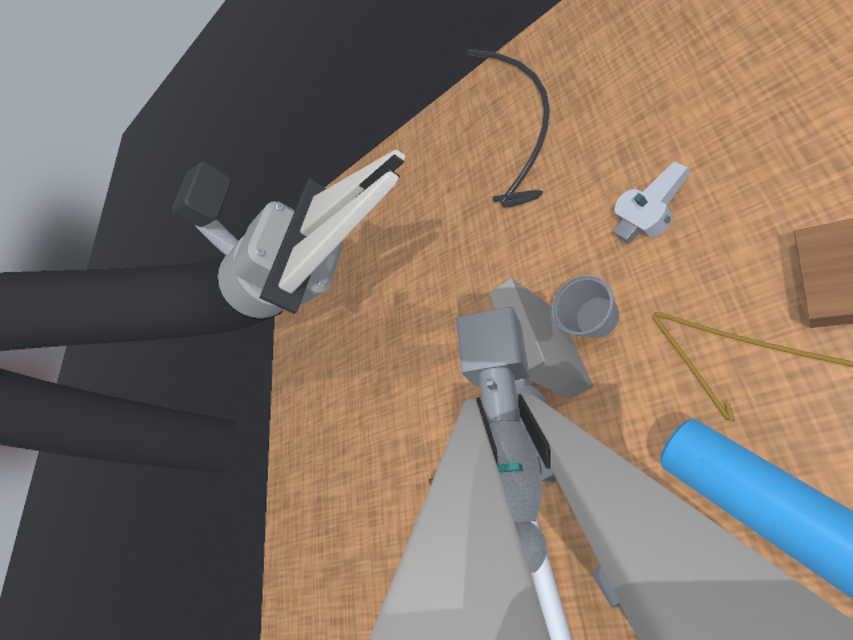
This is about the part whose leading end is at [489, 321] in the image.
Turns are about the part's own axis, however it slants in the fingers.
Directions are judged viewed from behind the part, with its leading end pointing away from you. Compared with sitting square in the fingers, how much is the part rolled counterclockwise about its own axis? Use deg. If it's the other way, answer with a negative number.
17.5

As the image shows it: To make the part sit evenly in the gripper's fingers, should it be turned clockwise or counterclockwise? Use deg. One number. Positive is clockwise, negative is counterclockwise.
17.5

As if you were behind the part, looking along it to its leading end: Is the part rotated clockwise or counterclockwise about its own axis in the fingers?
counterclockwise

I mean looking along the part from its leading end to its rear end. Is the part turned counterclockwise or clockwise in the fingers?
clockwise
